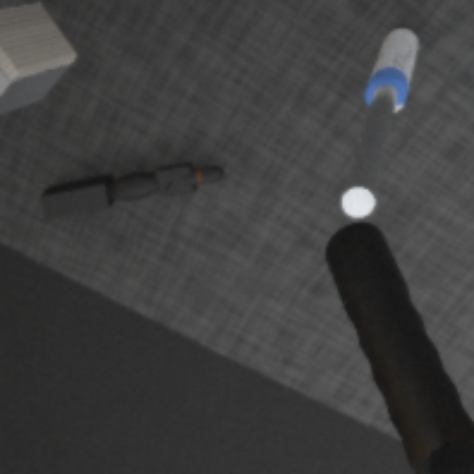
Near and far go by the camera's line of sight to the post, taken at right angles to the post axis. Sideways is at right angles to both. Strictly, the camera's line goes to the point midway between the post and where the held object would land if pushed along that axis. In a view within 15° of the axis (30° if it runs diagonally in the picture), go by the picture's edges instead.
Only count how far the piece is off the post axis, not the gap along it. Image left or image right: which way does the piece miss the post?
Image right
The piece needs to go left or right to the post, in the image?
Left
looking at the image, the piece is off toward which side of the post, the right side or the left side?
the right side
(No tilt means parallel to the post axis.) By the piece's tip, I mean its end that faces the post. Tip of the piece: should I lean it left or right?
Right.
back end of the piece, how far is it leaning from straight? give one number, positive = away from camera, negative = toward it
+3°
